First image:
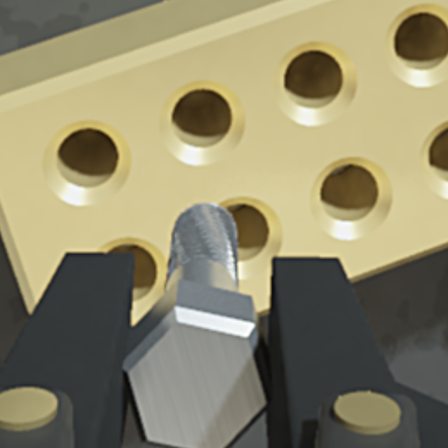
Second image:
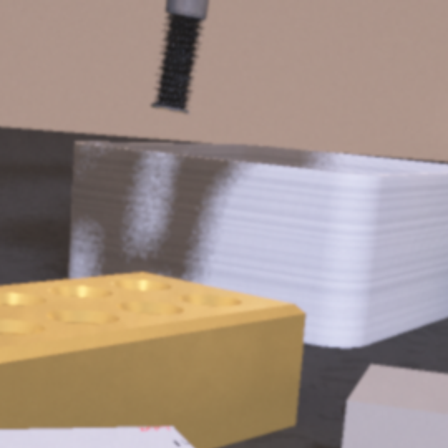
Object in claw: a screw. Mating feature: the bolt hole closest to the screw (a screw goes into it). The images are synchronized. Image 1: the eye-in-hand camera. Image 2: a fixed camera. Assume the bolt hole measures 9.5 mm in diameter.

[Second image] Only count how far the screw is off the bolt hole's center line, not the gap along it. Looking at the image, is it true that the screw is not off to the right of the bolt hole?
No
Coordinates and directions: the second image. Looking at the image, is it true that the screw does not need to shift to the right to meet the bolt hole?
Yes
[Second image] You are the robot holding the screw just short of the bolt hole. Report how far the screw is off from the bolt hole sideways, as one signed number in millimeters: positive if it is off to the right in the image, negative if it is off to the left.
+1.5 mm
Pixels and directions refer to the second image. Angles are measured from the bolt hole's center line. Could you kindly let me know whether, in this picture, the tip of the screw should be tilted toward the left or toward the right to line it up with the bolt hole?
The tip should be tilted toward the right.
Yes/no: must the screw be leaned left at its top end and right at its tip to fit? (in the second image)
yes
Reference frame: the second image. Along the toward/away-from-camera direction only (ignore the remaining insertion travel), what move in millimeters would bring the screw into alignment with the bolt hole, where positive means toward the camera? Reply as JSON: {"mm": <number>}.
{"mm": 1.6}
